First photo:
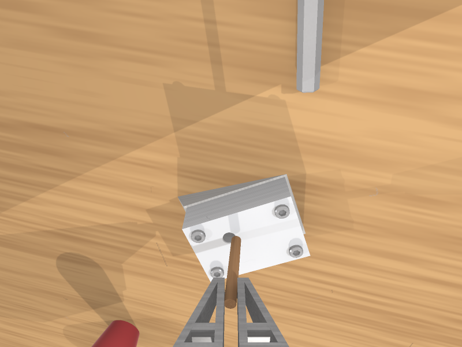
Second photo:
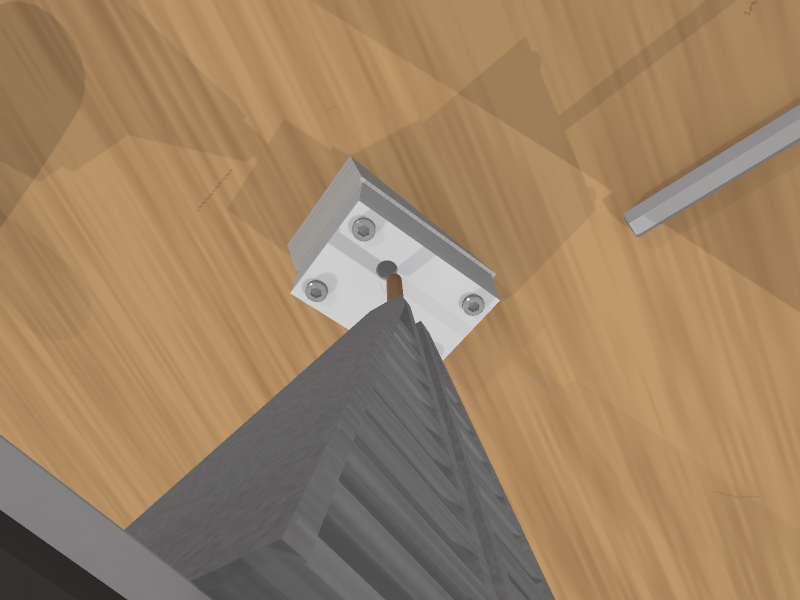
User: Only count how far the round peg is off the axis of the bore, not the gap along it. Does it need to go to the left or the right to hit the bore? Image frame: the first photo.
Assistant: left
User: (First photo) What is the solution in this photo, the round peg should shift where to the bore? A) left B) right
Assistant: A
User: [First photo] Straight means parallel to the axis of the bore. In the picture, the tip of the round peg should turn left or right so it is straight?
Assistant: left
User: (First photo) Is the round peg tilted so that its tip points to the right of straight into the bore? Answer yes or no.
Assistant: yes
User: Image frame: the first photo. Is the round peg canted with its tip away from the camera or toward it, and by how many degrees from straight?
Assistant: Tip away from the camera, 5°
